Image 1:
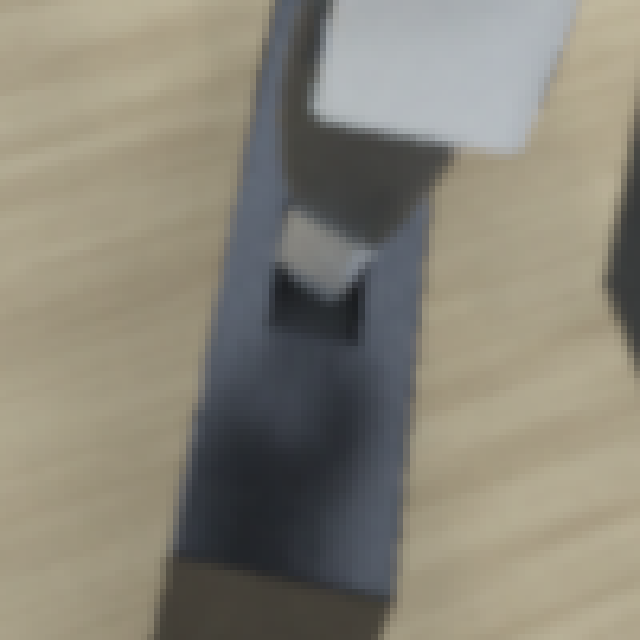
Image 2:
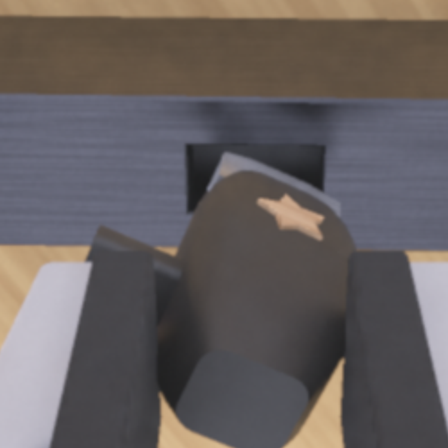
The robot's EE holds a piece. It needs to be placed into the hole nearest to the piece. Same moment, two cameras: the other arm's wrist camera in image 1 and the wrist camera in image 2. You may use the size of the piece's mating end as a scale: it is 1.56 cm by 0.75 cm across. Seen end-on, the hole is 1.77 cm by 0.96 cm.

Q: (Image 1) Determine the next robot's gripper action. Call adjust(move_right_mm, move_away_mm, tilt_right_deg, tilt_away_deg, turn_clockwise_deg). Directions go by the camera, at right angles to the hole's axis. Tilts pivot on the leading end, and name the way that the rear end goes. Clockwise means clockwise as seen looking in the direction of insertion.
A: adjust(-1.2, 2.4, -1, -2, -24)
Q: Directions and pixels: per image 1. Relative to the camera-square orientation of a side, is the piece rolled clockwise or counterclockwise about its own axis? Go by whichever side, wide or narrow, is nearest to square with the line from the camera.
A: clockwise
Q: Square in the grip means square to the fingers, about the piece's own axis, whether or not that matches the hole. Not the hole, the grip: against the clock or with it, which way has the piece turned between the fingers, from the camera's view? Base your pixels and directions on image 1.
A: with
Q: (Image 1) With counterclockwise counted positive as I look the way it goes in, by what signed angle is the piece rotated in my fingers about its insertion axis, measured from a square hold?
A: -23.7°
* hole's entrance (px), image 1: (321, 269)
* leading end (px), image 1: (333, 270)
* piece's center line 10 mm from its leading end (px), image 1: (353, 205)
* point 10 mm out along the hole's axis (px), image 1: (338, 208)
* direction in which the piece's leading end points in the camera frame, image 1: [-0.11, 0.69, 0.72]
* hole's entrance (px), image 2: (254, 180)
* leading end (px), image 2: (273, 183)
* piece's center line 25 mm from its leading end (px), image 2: (260, 272)
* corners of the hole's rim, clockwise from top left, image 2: (186, 144), (323, 146), (321, 214), (188, 212)
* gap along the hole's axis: 3.3 mm
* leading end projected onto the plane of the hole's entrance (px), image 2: (274, 173)
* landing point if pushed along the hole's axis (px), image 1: (328, 289)
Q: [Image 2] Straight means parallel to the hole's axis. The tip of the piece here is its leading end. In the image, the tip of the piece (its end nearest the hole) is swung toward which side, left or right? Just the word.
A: right
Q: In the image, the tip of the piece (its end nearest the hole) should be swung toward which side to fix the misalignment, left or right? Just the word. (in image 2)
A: left
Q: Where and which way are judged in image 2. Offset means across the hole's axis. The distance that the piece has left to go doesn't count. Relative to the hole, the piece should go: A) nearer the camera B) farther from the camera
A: B
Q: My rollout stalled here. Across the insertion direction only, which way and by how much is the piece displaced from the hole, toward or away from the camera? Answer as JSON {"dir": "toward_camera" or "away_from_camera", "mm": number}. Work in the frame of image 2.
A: {"dir": "toward_camera", "mm": 1.1}
